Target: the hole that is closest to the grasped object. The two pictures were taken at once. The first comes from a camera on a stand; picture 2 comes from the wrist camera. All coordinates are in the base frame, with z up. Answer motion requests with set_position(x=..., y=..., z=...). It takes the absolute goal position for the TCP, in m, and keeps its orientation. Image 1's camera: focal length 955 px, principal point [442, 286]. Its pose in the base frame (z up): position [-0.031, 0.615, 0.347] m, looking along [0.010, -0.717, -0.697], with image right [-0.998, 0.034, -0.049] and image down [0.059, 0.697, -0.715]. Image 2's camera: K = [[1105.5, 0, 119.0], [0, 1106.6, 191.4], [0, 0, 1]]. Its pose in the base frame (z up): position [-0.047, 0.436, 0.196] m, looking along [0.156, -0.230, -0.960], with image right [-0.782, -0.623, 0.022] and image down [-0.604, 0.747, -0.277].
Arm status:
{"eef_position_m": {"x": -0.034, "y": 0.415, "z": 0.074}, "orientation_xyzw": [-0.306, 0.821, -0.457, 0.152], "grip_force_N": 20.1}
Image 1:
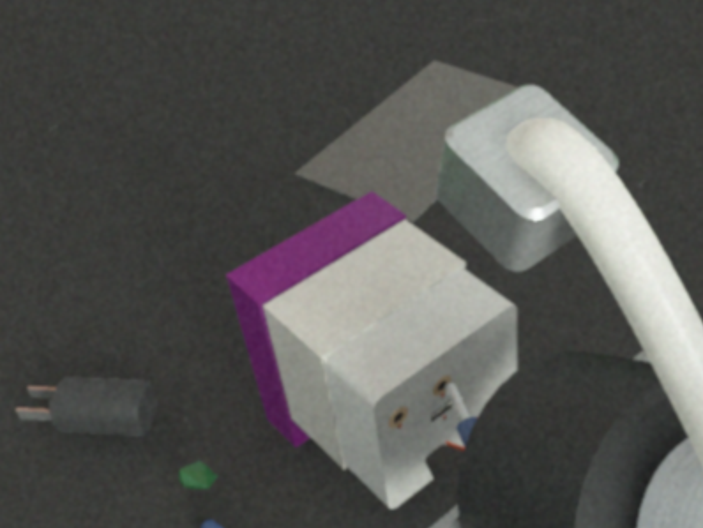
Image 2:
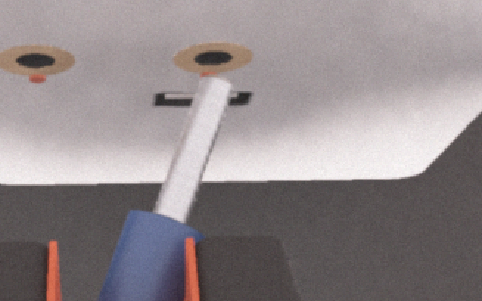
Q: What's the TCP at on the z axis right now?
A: 0.074

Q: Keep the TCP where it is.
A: set_position(x=-0.034, y=0.415, z=0.074)
